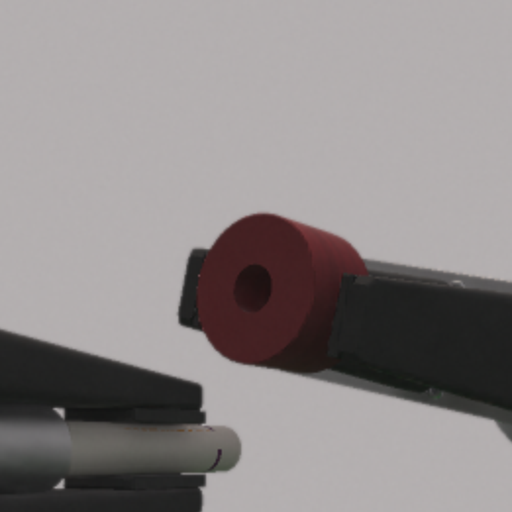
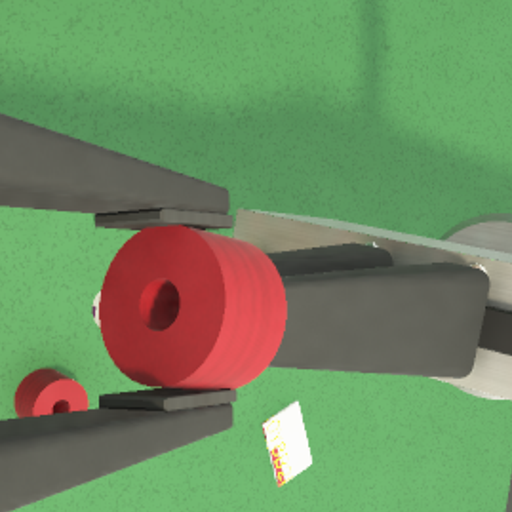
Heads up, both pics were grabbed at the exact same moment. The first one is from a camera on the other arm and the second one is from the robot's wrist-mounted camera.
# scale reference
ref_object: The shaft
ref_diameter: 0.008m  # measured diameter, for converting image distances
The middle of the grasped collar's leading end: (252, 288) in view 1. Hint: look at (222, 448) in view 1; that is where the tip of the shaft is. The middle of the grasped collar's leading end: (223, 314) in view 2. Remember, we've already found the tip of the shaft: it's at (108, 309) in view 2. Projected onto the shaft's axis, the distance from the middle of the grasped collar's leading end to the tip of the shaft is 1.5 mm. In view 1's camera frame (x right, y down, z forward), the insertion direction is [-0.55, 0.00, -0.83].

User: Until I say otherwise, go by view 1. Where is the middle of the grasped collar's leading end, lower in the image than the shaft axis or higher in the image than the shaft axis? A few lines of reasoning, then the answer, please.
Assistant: Leading end at (252, 288), shaft at (222, 448)
Gap along the axis ≈ 1.5 mm
Pushed straight on, it lands at (247, 287)
Its miss has a component of 163.2 px up in the image
Scale that way ≈ 5.84 px/mm
Offset = 163.2 / 5.84 = 27.9 mm
So: Higher

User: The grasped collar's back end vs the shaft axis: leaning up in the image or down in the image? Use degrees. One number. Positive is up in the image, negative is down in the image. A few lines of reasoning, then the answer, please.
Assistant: Leading end at (252, 288)
10 mm back along its center line: (287, 297)
If it were straight, that would be at (283, 295)
The difference has a component of 1.4 px down in the image
At about 5.63 px/mm, that's 1.4 / 5.63 = 0.2 mm
Its back end leans asin(0.2 / 10) = 1° that way, so its leading end points up in the image
So: -1

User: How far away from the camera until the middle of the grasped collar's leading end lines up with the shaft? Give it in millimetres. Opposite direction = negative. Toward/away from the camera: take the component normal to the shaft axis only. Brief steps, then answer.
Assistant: View 1: leading end at (252, 288), shaft at (222, 448)
View 2: leading end at (223, 314), shaft at (108, 309)
Let g be the gap along the axis, d the offset away from view 1's camera, and s the offset downward in view 1
s ≈ -27.9 mm
In view 1 it looks 5.1 mm out along the axis: 0.57 g - 0.82 d - 0.11 s = 5.1
In view 2 it looks -19.6 mm out along the axis: 0.67 g + 0.07 d + 0.74 s = -19.6
Solving: g = 1.7 mm, d = -1.3 mm
So: 1.3

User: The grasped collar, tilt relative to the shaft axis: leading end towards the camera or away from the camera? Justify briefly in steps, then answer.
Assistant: Leading end at (252, 288)
10 mm back along its center line: (287, 297)
If it were straight, that would be at (283, 295)
The difference has a component of 5.0 px towards the camera
At about 4.75 px/mm, that's 5.0 / 4.75 = 1.1 mm
Its back end leans asin(1.1 / 10) = 6° that way, so its leading end points away from the camera
So: Away
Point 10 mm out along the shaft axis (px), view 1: (253, 449)
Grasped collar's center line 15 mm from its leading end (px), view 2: (167, 306)
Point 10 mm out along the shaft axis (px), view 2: (70, 310)
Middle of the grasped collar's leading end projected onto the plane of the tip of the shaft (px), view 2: (229, 314)

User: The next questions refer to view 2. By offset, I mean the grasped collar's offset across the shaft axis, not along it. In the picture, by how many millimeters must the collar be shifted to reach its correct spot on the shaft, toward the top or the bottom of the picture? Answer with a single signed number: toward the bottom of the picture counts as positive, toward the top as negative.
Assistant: -1.3 mm

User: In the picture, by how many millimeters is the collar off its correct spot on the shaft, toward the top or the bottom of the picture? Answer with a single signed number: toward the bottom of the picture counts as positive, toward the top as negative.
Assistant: +1.3 mm
